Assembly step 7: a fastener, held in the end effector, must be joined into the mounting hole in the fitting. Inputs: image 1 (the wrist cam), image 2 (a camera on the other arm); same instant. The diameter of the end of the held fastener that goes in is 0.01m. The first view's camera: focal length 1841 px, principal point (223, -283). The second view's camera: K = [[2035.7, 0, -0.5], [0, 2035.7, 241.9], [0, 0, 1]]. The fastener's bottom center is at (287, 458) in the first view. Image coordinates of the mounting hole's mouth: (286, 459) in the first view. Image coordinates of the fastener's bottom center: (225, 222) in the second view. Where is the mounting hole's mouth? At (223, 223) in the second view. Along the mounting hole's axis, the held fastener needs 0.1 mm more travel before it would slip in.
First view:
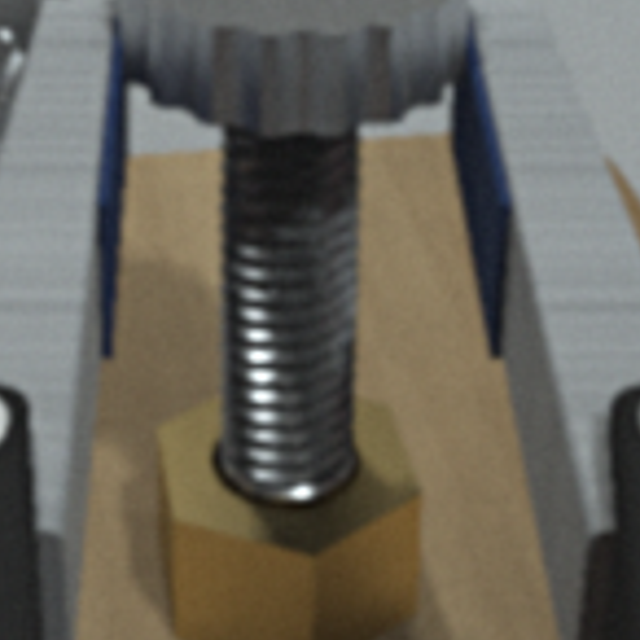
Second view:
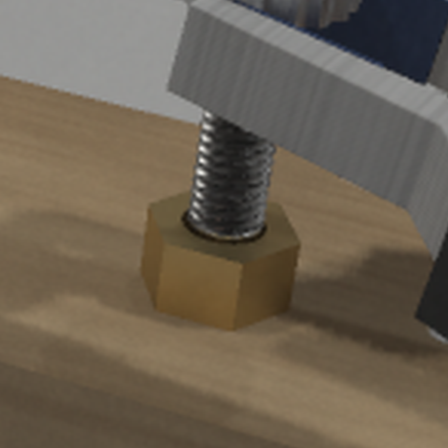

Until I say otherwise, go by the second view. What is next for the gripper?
It's lined up and straight, so slide it straight in.
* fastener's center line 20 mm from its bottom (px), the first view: (290, 213)
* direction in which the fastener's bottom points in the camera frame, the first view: [0.00, 0.96, 0.26]
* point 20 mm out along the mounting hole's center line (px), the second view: (245, 82)
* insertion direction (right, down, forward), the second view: [-0.08, 0.86, 0.50]
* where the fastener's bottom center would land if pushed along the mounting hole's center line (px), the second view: (224, 223)
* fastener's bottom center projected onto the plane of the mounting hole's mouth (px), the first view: (287, 460)
